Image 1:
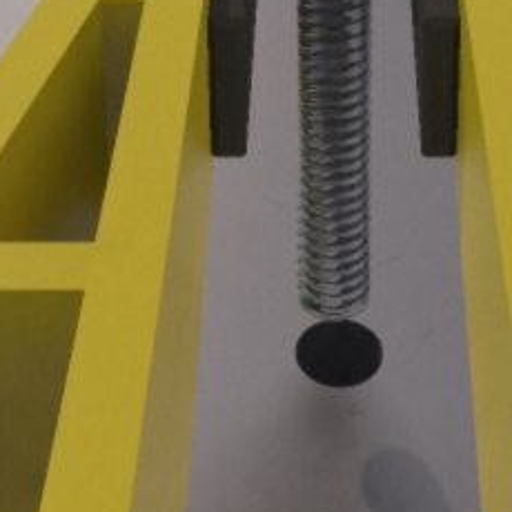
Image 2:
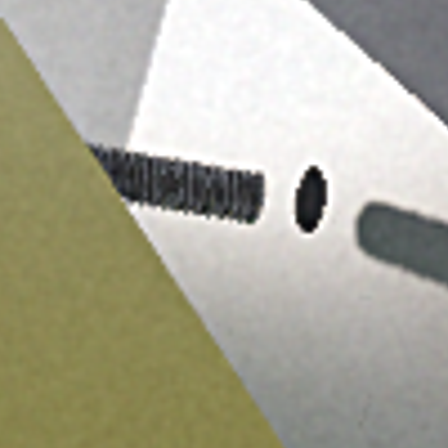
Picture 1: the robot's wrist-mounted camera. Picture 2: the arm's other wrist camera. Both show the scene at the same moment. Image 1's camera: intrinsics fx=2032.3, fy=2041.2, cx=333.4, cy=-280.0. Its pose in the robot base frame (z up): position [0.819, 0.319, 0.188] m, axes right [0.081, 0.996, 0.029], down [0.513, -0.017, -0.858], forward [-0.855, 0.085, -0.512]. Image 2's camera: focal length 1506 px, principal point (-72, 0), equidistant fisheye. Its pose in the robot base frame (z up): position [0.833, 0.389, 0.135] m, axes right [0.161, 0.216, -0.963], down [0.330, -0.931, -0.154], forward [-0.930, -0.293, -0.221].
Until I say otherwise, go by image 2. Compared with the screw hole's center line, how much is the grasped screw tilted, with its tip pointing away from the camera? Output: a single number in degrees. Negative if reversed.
-8
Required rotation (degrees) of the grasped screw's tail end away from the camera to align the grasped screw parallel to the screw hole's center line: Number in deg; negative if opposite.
-8
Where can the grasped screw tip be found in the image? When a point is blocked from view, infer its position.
(257, 198)
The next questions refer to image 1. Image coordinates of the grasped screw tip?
(333, 299)
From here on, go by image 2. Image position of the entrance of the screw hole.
(310, 199)
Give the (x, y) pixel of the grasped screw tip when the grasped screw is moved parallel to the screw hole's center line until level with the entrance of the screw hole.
(308, 204)
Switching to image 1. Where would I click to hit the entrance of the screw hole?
(339, 352)
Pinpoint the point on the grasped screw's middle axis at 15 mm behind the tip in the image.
(333, 141)
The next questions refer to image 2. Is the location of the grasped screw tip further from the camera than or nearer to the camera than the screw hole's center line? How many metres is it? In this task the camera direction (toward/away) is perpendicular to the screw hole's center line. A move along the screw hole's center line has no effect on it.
0.000 m
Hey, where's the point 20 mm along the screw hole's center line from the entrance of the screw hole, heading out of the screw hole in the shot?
(136, 178)
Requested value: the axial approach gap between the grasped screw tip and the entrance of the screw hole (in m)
0.006 m
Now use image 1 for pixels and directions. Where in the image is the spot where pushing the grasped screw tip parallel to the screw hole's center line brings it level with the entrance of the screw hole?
(331, 352)
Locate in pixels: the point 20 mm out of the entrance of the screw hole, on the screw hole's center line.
(347, 170)
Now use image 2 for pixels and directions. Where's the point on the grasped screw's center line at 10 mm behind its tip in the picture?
(166, 183)
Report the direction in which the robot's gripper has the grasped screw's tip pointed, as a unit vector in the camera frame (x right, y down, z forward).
[0.98, 0.18, 0.08]
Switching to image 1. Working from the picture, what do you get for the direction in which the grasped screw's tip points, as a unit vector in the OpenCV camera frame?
[0.00, 0.92, 0.38]
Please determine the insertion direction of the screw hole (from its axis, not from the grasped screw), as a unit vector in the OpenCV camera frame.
[-0.03, 0.86, 0.51]
